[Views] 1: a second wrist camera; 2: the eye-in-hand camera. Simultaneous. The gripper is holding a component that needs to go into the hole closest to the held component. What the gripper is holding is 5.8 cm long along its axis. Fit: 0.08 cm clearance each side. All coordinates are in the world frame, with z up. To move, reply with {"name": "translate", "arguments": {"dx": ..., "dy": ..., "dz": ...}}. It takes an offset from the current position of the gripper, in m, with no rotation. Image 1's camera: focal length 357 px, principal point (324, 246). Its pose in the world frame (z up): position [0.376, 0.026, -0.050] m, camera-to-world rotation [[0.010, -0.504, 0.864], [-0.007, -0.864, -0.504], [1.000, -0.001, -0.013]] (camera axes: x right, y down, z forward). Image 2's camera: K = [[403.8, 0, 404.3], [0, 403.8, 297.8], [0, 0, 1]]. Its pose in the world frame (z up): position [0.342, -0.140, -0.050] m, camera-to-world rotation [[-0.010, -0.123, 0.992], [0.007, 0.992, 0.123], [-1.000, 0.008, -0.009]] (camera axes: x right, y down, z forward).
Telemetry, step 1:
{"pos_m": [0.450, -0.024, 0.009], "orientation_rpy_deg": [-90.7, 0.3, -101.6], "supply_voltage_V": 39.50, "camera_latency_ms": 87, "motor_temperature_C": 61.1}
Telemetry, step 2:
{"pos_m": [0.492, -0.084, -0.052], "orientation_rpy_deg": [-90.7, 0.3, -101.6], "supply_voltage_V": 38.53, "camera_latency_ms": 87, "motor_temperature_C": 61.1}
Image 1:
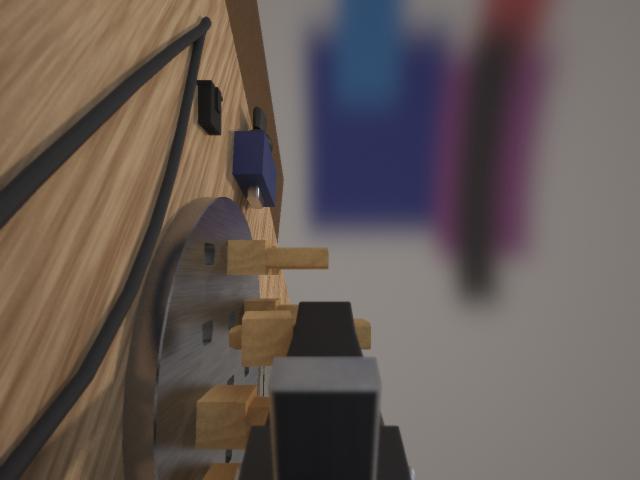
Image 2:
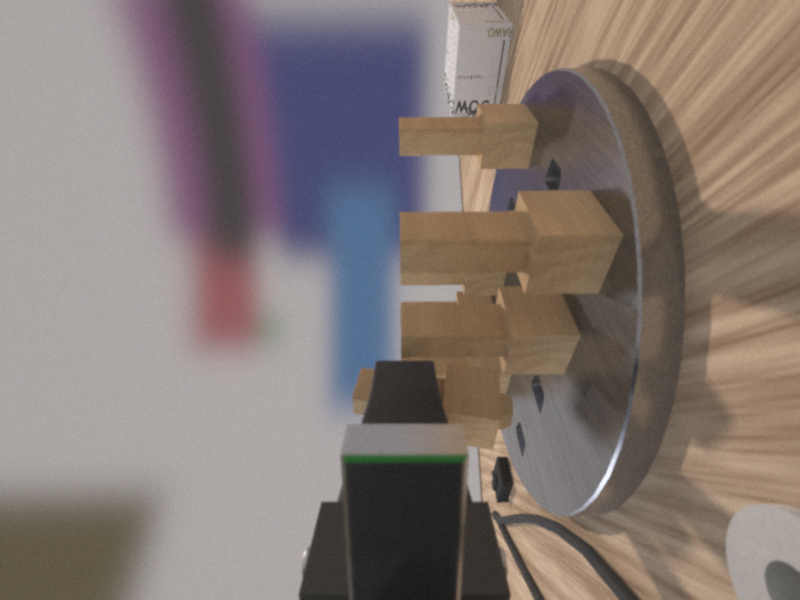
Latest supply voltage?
38.53 V

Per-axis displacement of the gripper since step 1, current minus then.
[0.042, -0.060, -0.061]
